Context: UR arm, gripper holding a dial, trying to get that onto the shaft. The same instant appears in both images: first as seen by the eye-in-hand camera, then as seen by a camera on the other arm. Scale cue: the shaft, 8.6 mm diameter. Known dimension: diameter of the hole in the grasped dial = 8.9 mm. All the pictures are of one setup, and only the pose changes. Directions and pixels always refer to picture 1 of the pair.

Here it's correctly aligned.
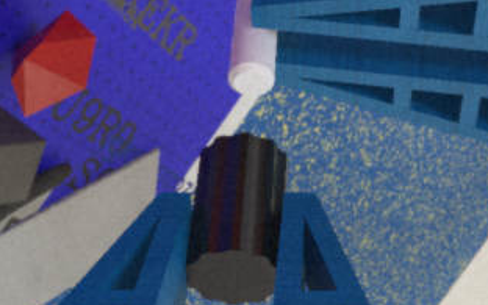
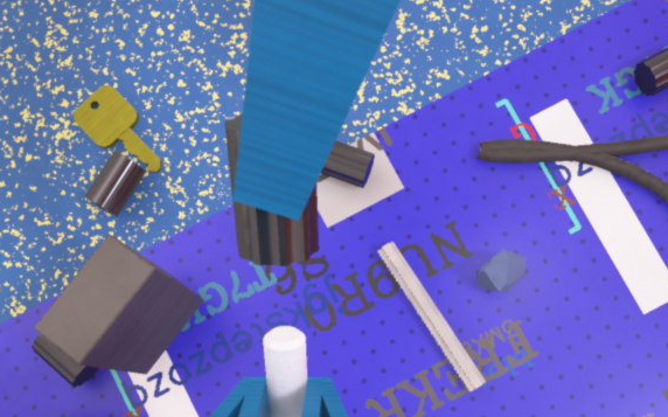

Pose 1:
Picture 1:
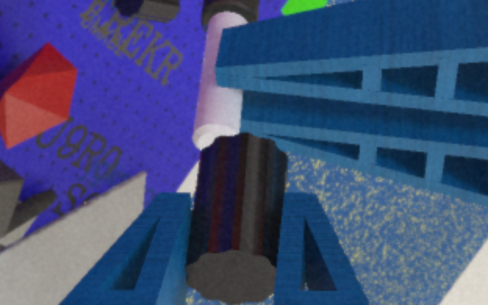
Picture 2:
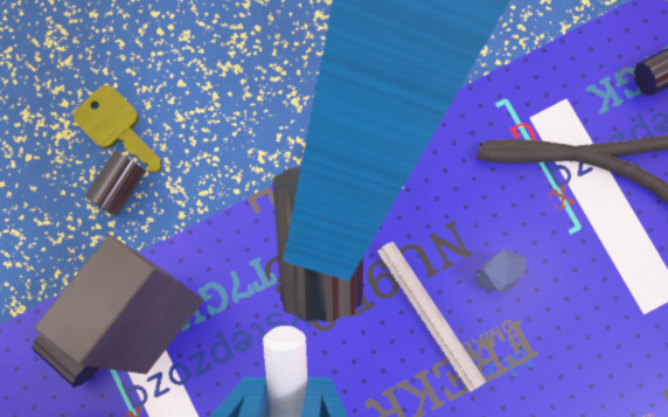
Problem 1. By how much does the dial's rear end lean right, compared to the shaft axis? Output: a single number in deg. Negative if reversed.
0
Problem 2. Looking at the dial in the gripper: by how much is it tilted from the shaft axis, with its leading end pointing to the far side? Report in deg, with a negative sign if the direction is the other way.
0
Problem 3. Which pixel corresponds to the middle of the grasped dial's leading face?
(244, 162)
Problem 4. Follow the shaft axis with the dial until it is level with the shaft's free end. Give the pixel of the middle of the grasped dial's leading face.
(248, 113)
